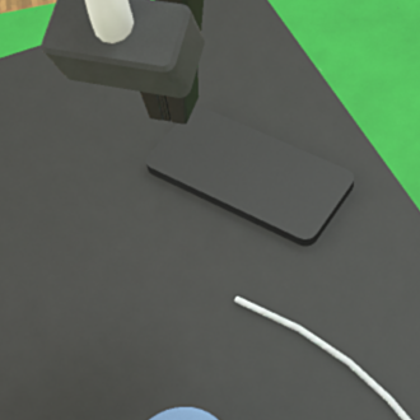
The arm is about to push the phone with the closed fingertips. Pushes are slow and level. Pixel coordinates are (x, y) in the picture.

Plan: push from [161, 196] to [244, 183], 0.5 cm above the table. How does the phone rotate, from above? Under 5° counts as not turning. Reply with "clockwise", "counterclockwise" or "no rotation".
no rotation
